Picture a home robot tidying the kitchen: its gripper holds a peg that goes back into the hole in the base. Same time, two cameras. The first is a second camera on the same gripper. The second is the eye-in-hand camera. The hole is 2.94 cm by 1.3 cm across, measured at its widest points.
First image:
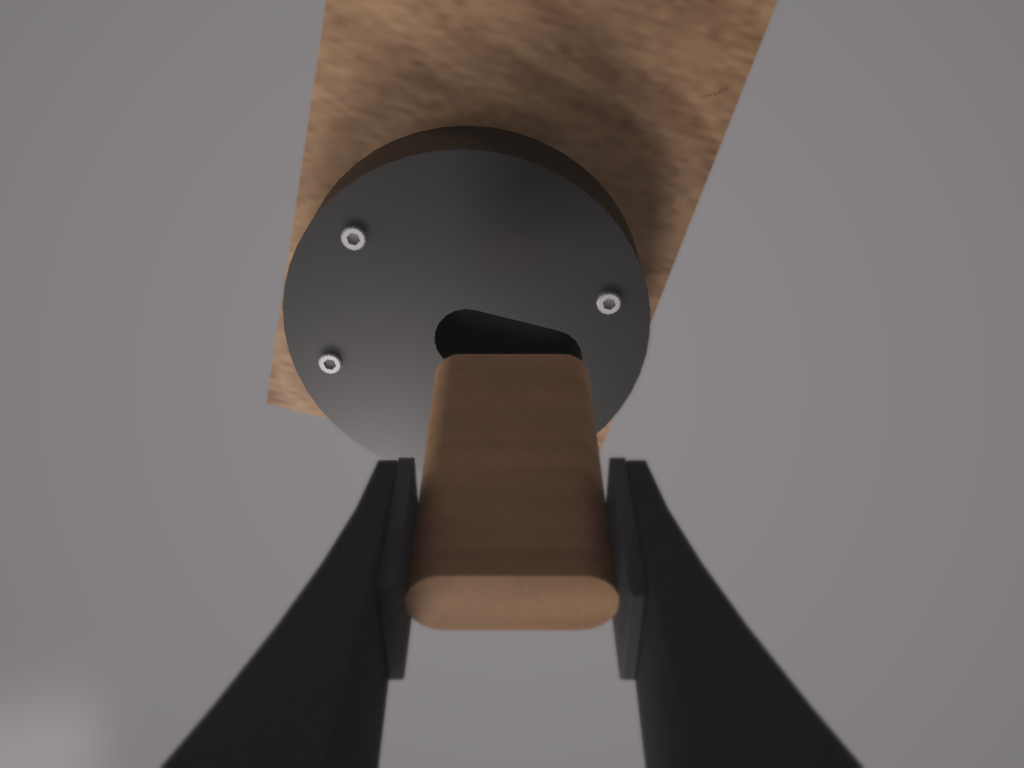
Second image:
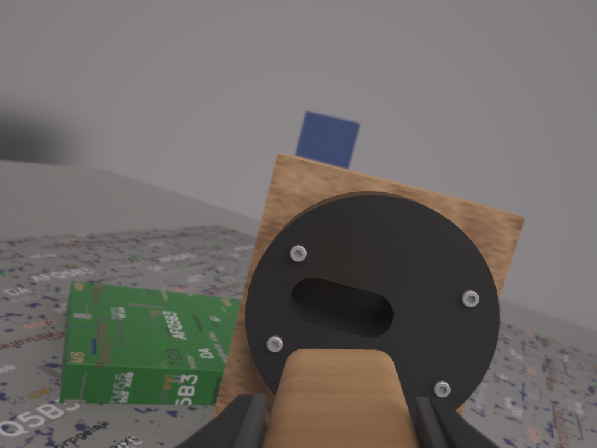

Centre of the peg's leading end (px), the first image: (511, 377)
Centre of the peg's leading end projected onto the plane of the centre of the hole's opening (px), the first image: (513, 314)
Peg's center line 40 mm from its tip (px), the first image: (511, 548)
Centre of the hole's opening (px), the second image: (341, 307)

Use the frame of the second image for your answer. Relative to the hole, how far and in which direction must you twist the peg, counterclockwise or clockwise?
Twist it 15.1° clockwise.

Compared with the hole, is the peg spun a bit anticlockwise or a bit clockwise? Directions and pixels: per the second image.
anticlockwise
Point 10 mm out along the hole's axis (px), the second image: (342, 319)

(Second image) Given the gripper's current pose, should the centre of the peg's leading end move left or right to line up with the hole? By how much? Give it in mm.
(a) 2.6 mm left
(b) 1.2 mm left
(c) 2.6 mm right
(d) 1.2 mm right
d

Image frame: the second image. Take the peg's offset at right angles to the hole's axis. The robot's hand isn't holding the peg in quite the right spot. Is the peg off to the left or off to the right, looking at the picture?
It's off to the left.
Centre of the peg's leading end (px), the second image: (339, 368)

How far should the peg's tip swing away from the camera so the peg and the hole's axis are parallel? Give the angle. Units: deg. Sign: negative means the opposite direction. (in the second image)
-3.0

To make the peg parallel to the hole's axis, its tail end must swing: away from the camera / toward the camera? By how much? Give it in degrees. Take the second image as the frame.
Away, 3.0°
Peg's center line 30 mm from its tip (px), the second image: (339, 430)
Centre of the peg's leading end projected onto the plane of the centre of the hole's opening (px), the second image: (338, 333)

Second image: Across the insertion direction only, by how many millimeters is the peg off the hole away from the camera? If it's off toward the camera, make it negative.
+7.5 mm

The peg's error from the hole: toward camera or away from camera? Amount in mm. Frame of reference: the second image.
Away from camera, 7.5 mm.
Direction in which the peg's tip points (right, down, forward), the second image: [0.08, -0.08, 0.99]
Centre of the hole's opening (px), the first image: (508, 349)
